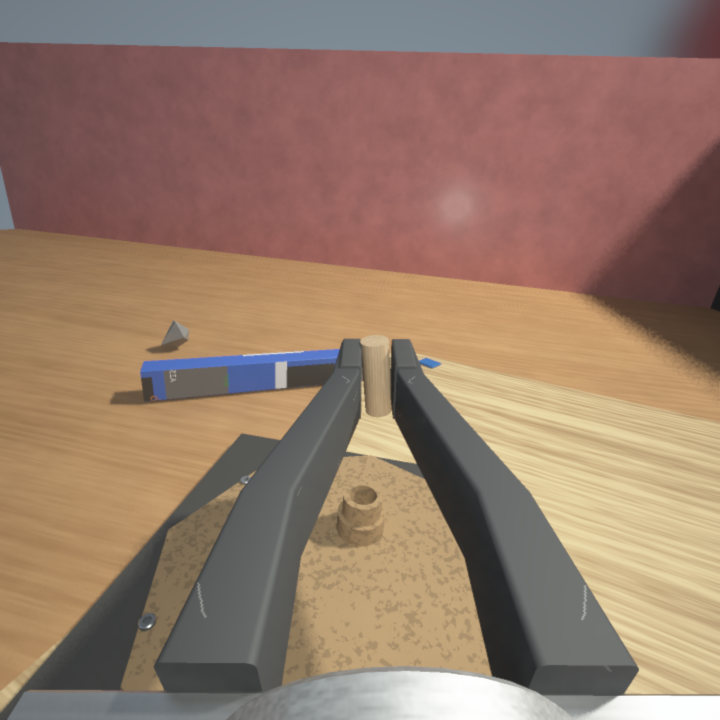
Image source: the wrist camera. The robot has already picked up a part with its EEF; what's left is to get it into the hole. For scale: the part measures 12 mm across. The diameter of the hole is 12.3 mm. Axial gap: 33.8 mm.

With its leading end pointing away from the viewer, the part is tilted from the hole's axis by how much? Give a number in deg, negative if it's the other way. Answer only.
5

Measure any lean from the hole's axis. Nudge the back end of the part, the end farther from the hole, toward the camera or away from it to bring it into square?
Away from it

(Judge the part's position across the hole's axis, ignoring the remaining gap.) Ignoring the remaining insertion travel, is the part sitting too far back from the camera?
Yes.

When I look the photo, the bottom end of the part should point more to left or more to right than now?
left

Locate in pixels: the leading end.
(378, 409)

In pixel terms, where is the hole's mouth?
(363, 494)

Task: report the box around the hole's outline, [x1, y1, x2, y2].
[349, 485, 376, 504]

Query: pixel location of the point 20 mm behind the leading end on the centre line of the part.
(376, 370)

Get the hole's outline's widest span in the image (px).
28

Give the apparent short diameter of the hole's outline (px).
19

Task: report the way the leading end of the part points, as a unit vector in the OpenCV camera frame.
[0.06, 0.90, 0.42]

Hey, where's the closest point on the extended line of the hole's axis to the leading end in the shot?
(369, 429)

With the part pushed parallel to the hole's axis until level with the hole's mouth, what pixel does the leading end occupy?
(372, 470)

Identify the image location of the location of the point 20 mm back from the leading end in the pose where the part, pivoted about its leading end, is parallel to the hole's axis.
(382, 369)
